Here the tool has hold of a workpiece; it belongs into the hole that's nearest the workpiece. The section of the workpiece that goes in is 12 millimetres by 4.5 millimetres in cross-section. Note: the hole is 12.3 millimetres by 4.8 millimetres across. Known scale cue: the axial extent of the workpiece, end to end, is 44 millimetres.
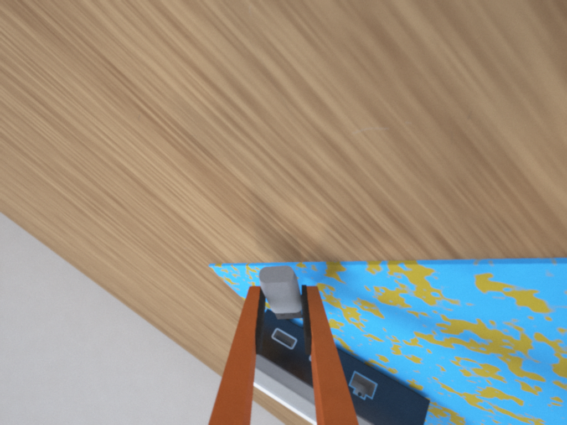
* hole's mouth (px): (284, 338)
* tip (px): (289, 314)
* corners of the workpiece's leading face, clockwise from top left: (277, 310), (302, 308), (302, 318), (277, 319)
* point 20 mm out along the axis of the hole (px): (285, 327)
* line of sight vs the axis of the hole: 16°
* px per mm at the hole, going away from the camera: 1.8
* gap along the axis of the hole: 42 mm
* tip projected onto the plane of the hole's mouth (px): (287, 339)

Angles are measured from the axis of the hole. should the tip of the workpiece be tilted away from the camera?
no

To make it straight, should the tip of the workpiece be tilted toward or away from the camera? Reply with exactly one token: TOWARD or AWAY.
TOWARD

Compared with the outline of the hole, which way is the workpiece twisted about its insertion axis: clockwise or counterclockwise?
It's twisted counterclockwise.

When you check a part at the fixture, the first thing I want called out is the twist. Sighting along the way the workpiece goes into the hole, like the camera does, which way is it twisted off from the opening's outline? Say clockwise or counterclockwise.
counterclockwise

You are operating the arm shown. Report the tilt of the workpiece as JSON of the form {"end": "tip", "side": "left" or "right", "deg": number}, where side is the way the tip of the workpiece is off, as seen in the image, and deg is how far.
{"end": "tip", "side": "right", "deg": 9}

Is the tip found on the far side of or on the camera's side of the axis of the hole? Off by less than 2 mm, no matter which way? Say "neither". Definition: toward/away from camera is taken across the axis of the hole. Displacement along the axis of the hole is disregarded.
neither
